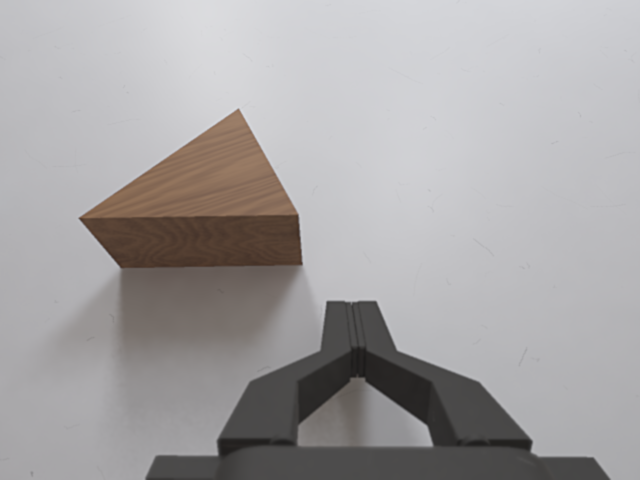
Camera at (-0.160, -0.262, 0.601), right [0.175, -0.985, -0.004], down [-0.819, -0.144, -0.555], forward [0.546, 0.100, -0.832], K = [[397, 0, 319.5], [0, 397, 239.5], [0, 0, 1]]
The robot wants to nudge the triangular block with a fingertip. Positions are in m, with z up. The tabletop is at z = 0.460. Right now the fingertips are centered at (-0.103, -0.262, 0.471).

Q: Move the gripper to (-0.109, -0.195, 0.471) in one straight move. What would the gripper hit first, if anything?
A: Nothing

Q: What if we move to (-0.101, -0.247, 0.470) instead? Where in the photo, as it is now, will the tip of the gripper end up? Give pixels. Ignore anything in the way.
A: (310, 301)

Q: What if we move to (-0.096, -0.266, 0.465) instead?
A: (364, 303)

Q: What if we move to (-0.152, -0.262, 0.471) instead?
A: (328, 471)

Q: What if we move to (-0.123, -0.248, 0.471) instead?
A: (300, 363)
